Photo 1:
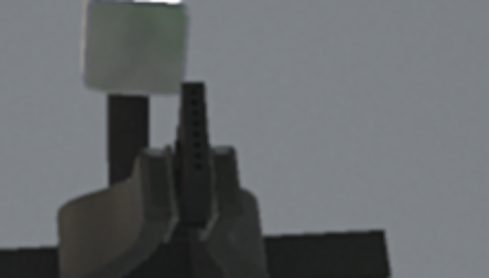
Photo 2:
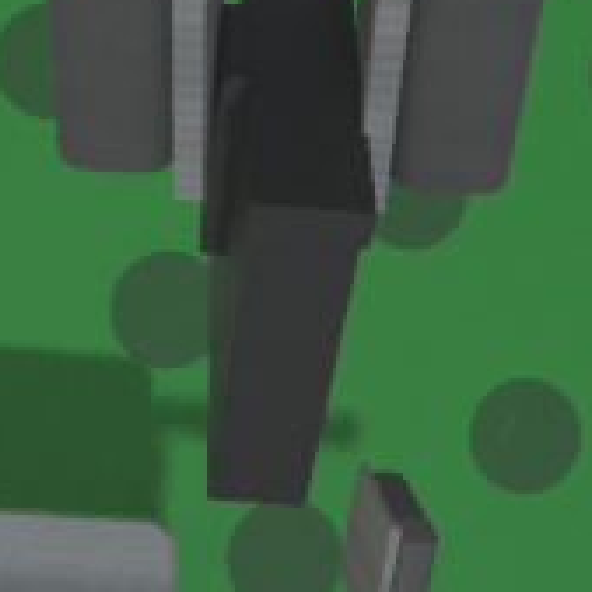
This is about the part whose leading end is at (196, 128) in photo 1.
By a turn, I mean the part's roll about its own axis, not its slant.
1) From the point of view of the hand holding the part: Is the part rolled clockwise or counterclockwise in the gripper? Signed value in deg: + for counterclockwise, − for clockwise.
4
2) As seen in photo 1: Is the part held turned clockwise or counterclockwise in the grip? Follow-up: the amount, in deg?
4° clockwise
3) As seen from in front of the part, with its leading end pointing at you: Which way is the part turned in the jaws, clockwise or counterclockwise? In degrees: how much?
4° clockwise
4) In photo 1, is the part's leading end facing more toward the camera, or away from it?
toward
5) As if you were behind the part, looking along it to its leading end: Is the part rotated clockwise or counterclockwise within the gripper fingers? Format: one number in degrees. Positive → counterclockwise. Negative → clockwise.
4
